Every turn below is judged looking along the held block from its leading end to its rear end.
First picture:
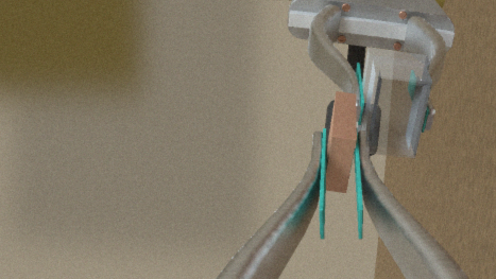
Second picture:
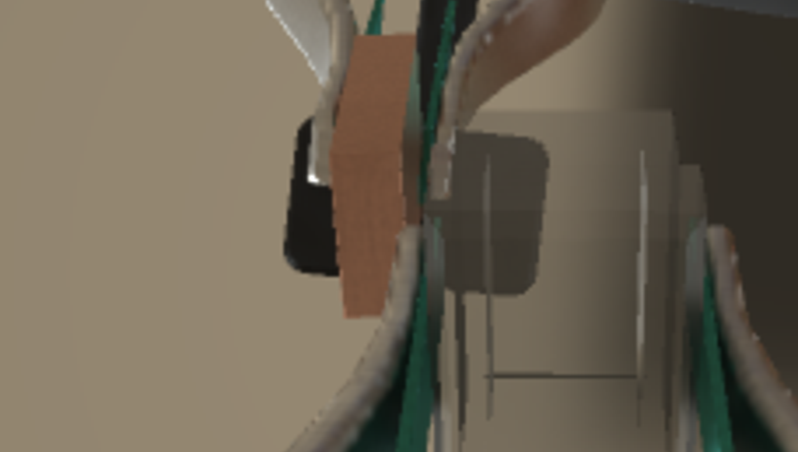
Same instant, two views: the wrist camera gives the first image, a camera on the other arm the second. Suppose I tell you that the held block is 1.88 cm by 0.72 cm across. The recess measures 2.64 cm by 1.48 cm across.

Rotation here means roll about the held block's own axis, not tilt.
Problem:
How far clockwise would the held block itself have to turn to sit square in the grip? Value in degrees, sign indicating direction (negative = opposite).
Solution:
9

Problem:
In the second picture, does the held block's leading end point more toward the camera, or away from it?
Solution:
Toward

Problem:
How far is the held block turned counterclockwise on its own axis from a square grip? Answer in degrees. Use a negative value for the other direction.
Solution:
9
